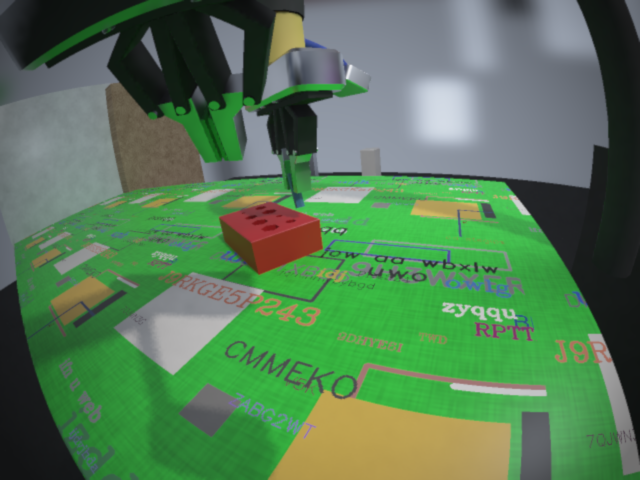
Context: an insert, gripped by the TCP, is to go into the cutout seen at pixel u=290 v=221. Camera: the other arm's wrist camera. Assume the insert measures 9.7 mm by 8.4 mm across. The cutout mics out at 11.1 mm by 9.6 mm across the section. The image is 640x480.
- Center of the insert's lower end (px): x=300, y=207
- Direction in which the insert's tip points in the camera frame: [0.25, 0.95, 0.17]
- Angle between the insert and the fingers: 16 degrees
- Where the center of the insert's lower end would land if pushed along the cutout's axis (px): x=301, y=218
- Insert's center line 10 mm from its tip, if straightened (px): x=299, y=197
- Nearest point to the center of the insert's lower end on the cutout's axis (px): x=288, y=209

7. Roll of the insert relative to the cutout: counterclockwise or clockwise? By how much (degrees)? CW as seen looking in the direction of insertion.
Unclear from this view: somewhere between 14 degrees clockwise and 34 degrees counterclockwise. I'd look again from closer, or from another side.

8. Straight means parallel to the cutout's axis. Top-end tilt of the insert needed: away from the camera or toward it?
The top end needs tilting 14° toward the camera.

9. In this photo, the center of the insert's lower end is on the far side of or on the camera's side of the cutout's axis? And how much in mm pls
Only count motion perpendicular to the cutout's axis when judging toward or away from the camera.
Unclear from this view: probably between 2.0 mm to the camera's side and 12.0 mm to the far side. I'd look again from closer, or from another side.
